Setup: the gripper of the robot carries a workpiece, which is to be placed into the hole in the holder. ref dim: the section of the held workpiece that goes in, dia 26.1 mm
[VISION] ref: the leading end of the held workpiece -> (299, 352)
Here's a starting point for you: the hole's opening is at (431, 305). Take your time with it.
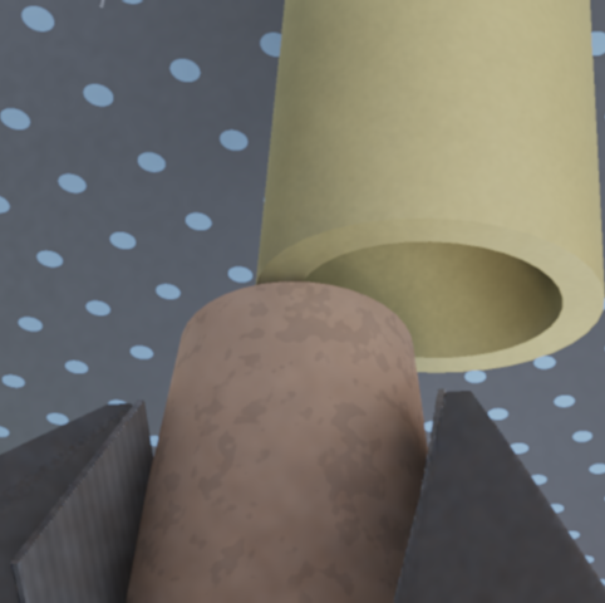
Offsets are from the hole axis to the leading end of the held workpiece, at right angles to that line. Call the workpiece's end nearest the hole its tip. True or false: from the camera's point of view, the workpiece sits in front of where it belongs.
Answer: False
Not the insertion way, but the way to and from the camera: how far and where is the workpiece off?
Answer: 4.9 mm too far from the camera
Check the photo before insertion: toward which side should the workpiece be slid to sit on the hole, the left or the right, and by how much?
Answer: The right, 13.1 mm
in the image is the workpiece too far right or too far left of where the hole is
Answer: too far left
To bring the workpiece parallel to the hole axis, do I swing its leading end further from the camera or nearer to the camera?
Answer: Nearer
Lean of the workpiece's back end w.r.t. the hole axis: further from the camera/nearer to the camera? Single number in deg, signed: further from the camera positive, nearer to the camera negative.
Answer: -12
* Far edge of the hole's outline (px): (422, 357)
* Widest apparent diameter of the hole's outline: 265 px
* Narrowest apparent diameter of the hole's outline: 115 px
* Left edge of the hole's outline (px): (298, 298)
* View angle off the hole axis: 64°
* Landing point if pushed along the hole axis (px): (301, 319)
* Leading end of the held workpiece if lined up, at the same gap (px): (430, 339)
